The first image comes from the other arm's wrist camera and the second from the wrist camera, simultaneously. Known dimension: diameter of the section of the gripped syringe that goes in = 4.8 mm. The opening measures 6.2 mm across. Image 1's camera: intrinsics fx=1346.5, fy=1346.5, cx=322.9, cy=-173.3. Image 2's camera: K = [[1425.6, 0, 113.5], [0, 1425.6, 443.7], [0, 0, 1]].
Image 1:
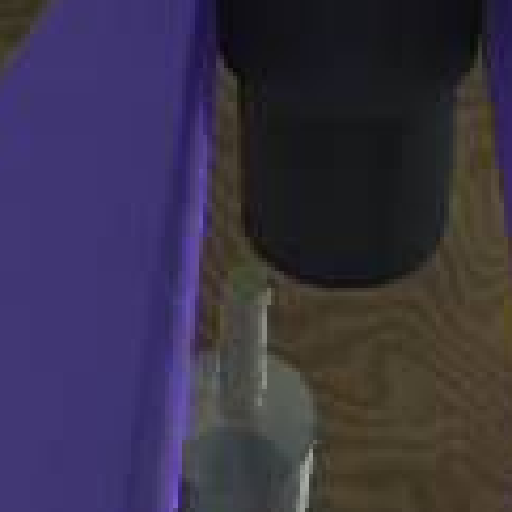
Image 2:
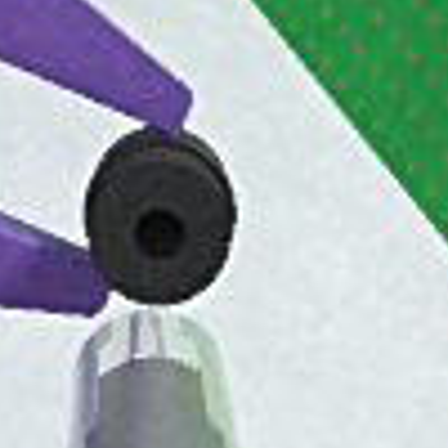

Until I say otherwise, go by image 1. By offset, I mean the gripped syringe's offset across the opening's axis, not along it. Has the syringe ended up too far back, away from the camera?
Yes
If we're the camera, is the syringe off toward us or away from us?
away from us
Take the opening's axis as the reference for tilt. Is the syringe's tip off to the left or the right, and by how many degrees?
The right, 4°
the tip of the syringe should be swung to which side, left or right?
left
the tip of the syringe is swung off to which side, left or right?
right
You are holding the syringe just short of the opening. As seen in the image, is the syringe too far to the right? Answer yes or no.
No
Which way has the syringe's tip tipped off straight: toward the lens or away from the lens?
Toward the lens, by 4°.
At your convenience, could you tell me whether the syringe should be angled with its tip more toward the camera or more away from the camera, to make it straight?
Away
